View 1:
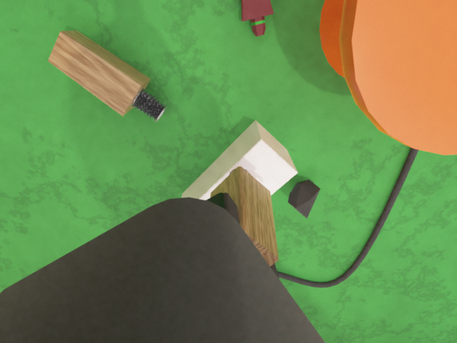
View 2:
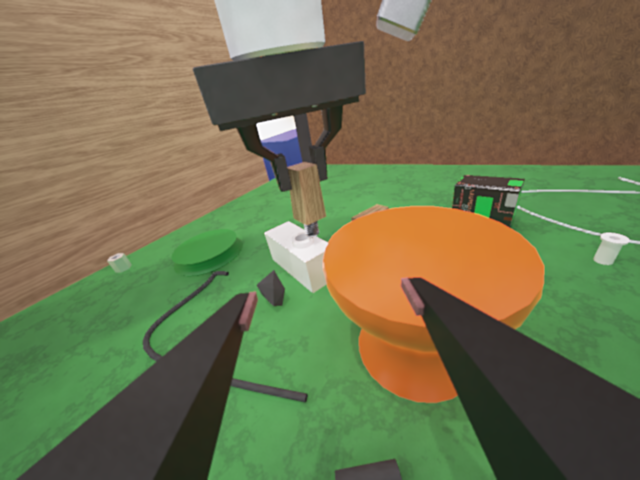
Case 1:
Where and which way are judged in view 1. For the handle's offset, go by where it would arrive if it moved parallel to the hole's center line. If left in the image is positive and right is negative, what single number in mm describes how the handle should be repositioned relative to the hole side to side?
-4.2 mm
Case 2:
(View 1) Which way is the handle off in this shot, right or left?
It's off to the left.
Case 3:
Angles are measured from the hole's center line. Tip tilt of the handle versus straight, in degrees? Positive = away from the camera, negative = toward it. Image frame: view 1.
+2°
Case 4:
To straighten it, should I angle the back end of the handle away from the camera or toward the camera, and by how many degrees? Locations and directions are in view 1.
Away from the camera, 2 degrees
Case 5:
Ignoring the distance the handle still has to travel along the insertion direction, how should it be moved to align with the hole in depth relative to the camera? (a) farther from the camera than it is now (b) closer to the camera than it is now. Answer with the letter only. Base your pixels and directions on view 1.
a
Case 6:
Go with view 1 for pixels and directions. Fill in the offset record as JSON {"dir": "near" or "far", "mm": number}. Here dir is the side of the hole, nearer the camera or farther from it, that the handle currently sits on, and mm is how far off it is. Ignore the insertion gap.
{"dir": "near", "mm": 11.6}
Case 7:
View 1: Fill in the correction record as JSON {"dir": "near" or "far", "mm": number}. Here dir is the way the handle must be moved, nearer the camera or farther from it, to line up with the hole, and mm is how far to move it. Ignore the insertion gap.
{"dir": "far", "mm": 11.6}
